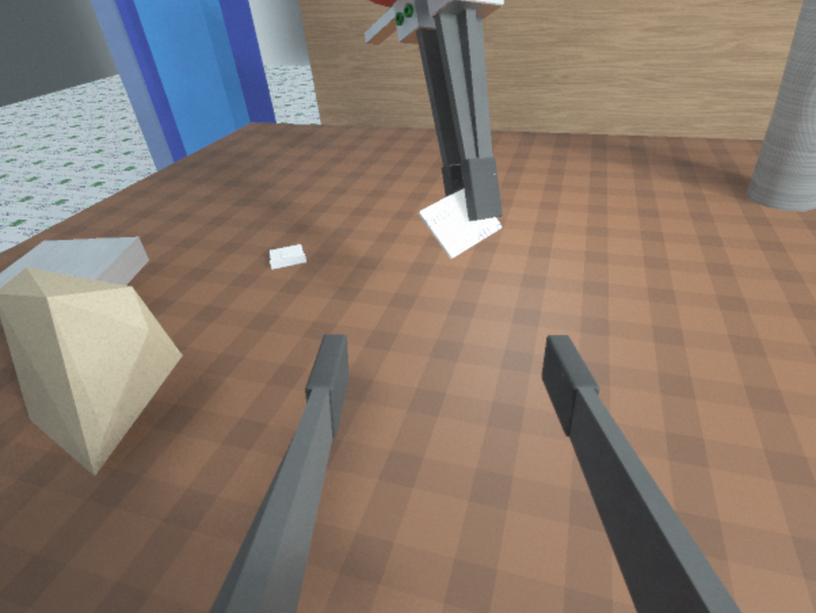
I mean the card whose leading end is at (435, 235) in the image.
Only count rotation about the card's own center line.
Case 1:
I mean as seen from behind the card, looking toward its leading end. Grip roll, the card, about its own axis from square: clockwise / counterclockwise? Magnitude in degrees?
Clockwise, 24.1°
